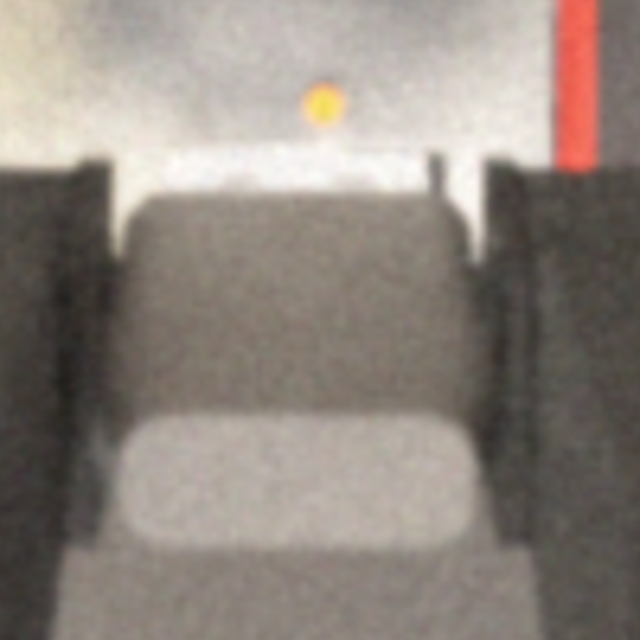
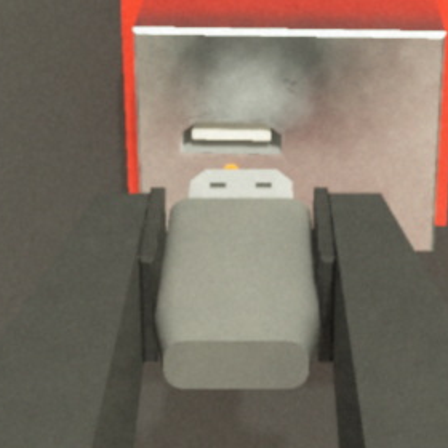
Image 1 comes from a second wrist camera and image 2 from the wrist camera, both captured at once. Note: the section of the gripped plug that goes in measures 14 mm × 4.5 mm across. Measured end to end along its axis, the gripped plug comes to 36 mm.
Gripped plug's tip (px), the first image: (297, 191)
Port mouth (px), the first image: (324, 194)
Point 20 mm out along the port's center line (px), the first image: (340, 319)
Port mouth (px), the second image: (231, 138)
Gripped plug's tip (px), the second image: (241, 183)
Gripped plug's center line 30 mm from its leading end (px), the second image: (237, 326)
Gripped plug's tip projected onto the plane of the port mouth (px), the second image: (243, 154)
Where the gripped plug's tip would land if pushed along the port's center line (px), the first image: (292, 150)
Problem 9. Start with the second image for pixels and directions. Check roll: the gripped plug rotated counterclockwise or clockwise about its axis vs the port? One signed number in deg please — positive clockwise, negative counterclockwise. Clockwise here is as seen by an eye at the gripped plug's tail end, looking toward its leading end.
0
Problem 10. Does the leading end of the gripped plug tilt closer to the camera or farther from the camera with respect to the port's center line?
Farther
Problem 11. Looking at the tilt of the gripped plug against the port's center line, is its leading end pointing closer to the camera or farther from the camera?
Farther
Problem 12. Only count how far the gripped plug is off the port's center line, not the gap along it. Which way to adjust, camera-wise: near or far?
Near.
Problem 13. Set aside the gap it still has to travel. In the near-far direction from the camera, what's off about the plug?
It's too far from the camera.
